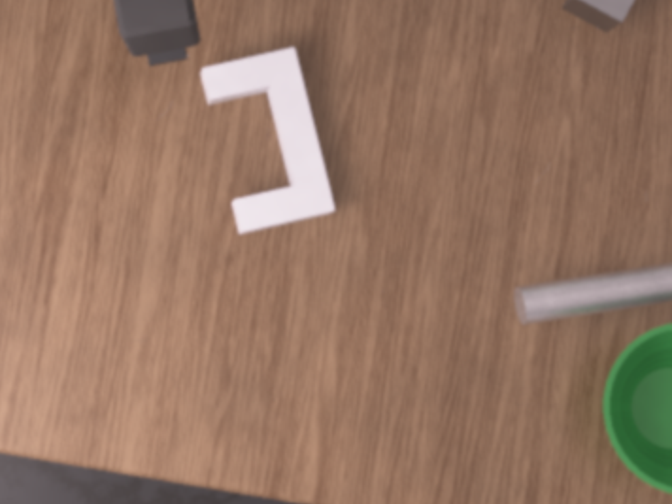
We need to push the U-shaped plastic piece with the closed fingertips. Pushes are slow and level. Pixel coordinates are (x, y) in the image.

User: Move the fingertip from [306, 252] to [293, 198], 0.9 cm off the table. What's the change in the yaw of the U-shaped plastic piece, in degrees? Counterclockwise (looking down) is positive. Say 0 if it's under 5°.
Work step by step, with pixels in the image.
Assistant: In the image, it goes mostly up.
The center of mass is at [277, 138].
The push's line passes through the center of mass.
Pushing up, through the center of mass, slides it with almost no turn.
Answer: 0
